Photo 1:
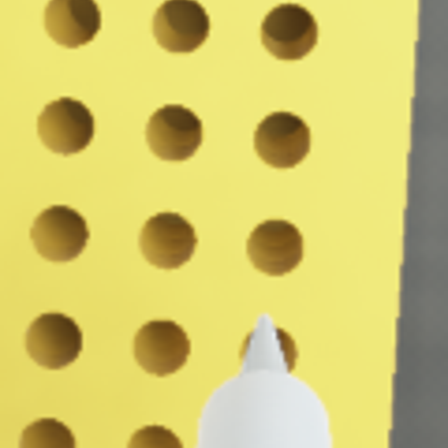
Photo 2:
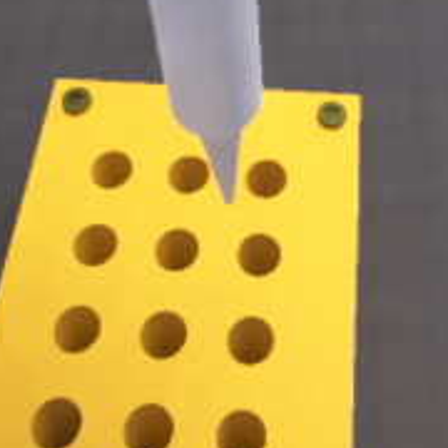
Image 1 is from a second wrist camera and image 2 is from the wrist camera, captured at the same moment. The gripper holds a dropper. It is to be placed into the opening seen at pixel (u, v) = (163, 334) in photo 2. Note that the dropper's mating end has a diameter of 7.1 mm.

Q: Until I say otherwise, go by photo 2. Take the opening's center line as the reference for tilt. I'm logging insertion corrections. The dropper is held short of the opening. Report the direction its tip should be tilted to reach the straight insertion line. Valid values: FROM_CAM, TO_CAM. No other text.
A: TO_CAM

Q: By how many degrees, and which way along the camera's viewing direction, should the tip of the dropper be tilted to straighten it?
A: 3° toward the camera

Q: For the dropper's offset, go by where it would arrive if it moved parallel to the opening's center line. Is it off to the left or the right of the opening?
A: right

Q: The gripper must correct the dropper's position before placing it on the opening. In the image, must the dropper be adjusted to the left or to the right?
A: To the left

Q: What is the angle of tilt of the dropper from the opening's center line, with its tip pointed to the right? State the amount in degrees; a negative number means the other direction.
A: 1

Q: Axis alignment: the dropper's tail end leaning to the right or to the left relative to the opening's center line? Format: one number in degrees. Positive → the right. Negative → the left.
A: -1
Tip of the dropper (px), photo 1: (264, 320)
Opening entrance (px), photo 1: (167, 240)
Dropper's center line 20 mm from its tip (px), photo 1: (264, 392)
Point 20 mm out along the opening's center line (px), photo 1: (157, 277)
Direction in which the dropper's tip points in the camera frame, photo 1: [0.00, -0.09, 1.00]
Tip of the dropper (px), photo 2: (229, 200)
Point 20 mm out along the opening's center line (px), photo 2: (151, 283)
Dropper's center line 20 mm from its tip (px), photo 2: (220, 132)
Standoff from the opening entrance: 44.0 mm
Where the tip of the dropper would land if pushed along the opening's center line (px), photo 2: (241, 325)
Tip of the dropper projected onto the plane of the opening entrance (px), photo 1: (263, 229)

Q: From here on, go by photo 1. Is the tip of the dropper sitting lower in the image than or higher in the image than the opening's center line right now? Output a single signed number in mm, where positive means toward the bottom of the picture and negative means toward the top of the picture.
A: -1.5

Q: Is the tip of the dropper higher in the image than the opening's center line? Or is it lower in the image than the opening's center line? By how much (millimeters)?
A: Higher, 1.5 mm
